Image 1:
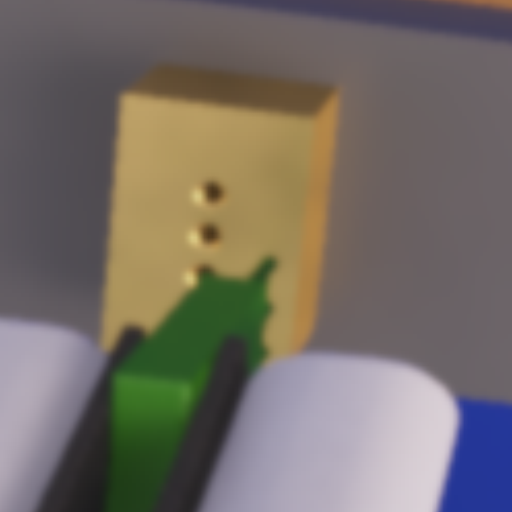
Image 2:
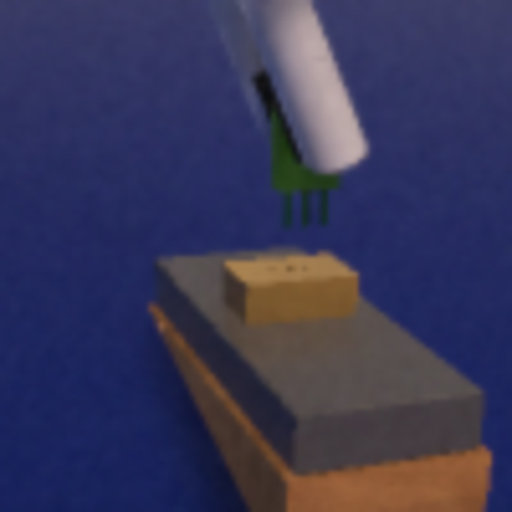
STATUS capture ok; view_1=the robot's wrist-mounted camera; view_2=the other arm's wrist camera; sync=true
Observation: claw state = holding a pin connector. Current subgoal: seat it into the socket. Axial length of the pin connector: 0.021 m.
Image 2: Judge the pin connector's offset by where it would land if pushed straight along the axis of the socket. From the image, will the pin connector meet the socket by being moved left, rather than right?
Yes
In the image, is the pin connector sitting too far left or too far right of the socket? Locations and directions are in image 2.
Right
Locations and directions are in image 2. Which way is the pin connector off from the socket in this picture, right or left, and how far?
Right, 3 mm
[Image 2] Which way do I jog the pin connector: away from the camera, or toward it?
away
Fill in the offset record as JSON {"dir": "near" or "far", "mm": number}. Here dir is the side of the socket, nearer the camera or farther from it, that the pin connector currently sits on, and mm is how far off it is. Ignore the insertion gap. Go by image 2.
{"dir": "near", "mm": 7}
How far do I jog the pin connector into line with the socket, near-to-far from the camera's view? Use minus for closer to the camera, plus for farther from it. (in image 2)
+7 mm
